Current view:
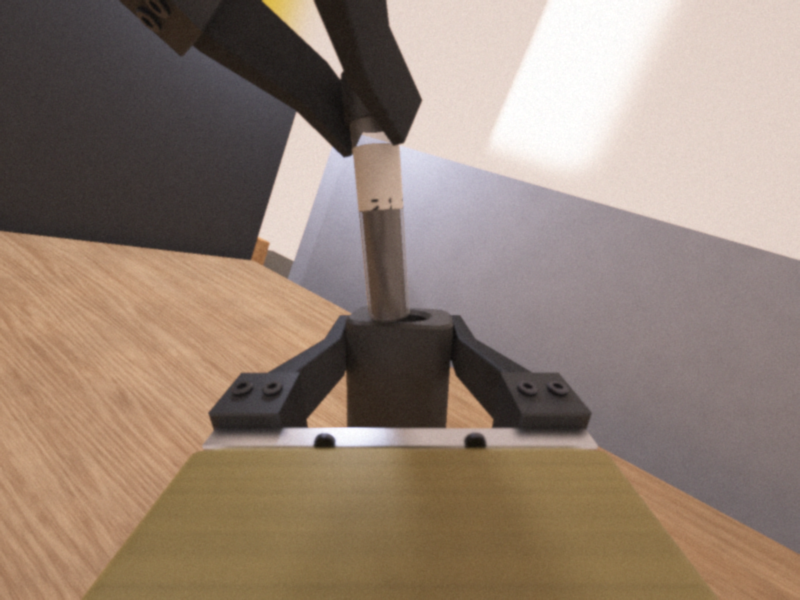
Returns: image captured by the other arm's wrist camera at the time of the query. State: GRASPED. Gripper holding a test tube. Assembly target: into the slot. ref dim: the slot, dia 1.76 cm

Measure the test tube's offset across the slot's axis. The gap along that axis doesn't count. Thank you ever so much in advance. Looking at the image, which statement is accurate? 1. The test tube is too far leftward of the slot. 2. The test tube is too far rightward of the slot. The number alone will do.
1

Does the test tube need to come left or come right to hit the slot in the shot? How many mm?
Right, 7.0 mm

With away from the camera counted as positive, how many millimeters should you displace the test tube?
6.9 mm

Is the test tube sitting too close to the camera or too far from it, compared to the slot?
Too close

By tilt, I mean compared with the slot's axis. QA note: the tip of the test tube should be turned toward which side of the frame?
Left

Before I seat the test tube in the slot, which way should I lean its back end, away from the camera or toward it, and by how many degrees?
Away from the camera, by 4.1 degrees.

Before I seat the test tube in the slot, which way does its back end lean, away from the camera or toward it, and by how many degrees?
Toward the camera, by 4.1 degrees.
